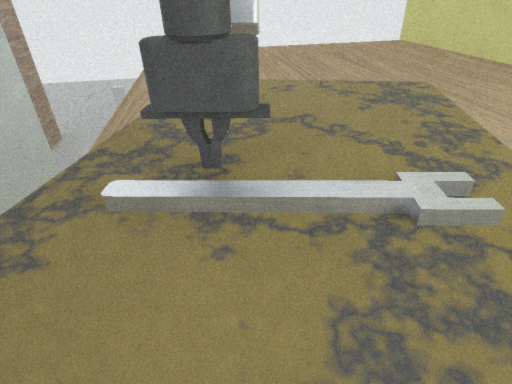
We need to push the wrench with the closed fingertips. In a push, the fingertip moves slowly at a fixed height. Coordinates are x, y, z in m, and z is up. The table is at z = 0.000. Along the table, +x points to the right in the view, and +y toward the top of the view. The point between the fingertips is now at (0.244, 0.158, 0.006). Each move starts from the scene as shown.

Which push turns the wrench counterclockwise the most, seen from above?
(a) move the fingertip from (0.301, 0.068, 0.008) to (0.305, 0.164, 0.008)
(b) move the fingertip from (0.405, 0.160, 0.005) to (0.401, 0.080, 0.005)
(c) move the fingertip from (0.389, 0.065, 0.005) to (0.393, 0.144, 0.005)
(c)

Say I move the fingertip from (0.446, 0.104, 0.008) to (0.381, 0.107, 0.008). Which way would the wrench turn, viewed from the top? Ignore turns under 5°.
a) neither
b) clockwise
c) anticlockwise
a

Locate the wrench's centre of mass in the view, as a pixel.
(306, 196)

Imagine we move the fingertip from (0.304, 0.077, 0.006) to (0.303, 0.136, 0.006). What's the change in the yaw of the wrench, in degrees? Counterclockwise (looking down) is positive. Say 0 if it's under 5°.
-17

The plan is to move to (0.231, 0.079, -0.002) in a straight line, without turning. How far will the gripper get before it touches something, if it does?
About 0.031 m

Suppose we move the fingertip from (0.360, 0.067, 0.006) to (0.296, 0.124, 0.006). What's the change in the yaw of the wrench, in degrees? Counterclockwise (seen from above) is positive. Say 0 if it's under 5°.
0

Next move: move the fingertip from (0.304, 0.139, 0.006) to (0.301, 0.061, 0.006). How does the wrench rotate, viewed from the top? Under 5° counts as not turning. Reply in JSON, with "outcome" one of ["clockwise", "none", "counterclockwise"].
{"outcome": "counterclockwise"}

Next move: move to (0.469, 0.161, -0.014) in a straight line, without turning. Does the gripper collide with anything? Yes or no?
Yes

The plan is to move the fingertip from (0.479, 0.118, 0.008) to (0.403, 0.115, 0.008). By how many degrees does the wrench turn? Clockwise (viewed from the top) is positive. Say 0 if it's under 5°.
0

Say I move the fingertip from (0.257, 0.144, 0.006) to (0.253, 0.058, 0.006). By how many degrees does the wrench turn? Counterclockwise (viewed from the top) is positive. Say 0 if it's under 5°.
29

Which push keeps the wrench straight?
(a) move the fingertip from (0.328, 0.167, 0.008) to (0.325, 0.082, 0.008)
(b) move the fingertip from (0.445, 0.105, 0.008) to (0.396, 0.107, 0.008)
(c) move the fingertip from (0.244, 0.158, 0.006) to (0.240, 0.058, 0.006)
(b)
